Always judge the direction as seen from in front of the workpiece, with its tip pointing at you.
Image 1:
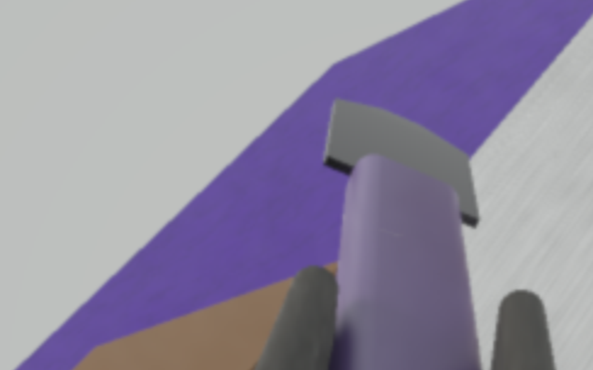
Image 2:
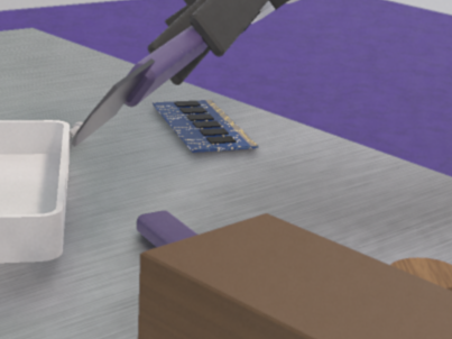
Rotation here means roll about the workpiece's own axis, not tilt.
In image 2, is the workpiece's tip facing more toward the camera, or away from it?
toward
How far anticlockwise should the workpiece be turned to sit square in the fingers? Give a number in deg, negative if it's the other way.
-17.5
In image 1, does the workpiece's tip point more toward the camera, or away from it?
away
